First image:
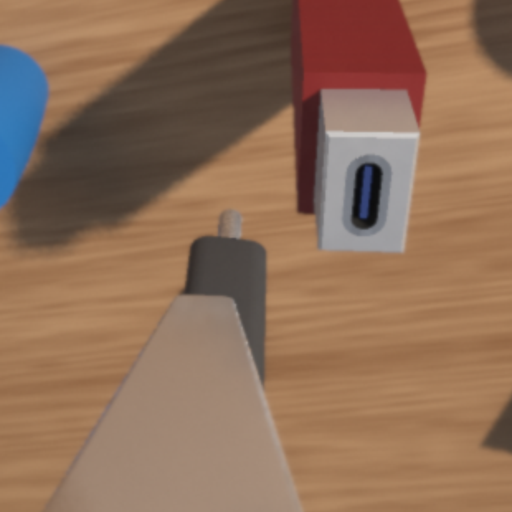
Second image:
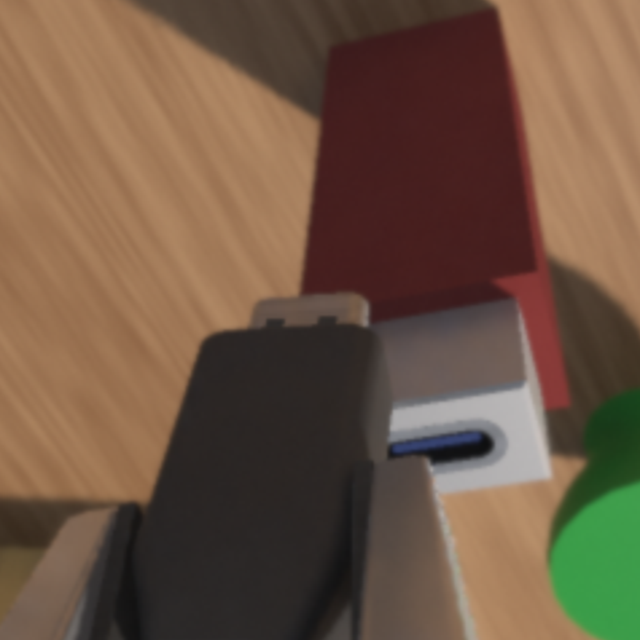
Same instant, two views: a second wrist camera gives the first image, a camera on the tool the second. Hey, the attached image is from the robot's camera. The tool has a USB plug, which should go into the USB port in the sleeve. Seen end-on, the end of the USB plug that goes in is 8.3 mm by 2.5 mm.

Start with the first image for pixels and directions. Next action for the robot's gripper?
Swing the USB plug's tail end 4 deg closer to the camera, pivoting on its tip. Twist it 6 deg counterclockwise, as seen from its tail end. Move the USB plug 15.4 mm right and 4.5 mm closer to the camera. Then guide it straight in.
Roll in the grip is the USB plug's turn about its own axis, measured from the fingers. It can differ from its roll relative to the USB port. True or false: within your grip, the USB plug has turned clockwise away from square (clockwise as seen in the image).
True
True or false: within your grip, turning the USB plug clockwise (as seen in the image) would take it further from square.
True
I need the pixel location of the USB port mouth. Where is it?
(366, 196)
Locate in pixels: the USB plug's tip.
(228, 236)
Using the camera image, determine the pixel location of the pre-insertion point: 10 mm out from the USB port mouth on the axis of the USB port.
(376, 251)
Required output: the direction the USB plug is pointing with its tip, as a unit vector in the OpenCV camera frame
[0.09, -0.59, 0.80]
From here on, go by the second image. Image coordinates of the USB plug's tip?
(310, 307)
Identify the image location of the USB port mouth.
(436, 449)
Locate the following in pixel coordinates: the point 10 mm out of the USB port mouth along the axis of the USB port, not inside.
(439, 548)
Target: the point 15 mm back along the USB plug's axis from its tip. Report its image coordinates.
(278, 453)
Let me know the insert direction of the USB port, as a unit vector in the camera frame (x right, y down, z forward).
[0.12, -0.51, 0.85]
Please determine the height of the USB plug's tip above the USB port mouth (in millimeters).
0.4
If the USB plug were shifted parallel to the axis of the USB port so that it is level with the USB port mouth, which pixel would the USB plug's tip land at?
(311, 304)
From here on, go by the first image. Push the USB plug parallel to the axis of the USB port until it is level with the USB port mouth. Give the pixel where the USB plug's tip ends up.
(228, 234)
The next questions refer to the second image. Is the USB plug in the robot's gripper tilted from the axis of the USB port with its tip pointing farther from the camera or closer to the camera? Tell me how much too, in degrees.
1 deg closer
